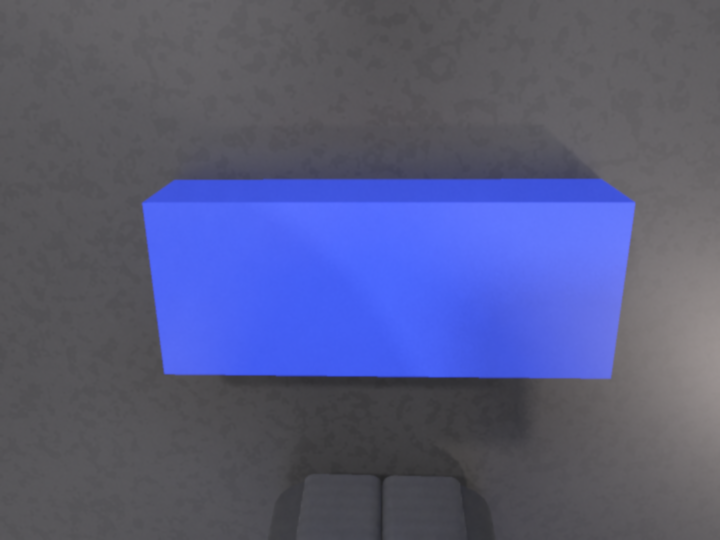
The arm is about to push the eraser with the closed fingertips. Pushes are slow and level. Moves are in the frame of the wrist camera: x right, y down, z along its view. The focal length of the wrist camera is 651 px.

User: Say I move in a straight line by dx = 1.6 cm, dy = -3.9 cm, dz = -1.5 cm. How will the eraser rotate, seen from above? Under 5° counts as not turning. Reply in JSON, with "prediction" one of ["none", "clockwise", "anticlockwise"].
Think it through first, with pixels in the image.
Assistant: The push goes from (381, 528) to (512, 265).
In the image, it goes mostly up.
The center of mass is at (384, 275). Projected to the push's height, it's at (385, 270).
The push's line passes right of the center of mass.
Pushing up, right of the center of mass, turns it counterclockwise.
Answer: {"prediction": "anticlockwise"}
